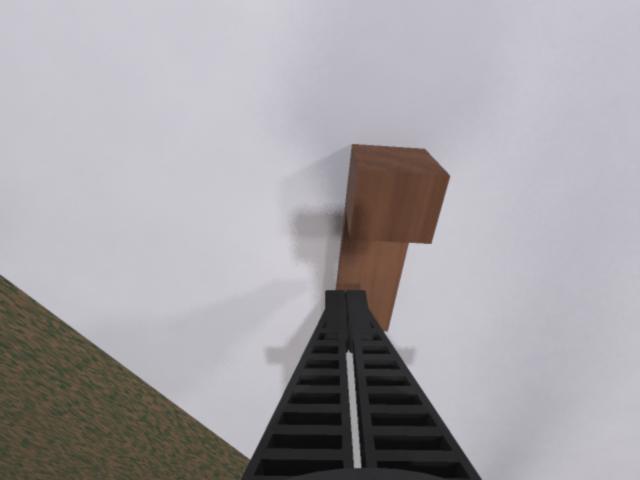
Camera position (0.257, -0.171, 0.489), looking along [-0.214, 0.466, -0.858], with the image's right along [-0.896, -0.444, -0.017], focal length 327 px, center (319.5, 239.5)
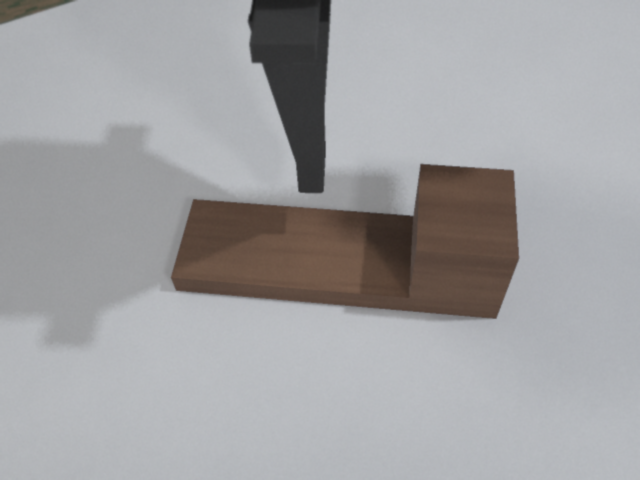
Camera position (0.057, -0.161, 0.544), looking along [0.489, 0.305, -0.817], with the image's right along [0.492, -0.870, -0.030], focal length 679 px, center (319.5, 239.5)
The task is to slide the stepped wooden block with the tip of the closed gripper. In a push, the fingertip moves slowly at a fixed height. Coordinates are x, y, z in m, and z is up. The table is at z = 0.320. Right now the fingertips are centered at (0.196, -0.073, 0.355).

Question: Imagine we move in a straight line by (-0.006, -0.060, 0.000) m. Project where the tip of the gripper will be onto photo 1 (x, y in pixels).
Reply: (420, 209)

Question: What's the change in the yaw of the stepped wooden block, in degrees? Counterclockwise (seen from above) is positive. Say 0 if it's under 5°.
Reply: 0

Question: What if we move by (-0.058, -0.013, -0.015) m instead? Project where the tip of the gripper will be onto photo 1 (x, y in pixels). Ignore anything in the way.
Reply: (440, 298)

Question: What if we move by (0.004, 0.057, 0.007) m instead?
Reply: (293, 367)

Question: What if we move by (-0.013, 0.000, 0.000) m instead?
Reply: (366, 304)
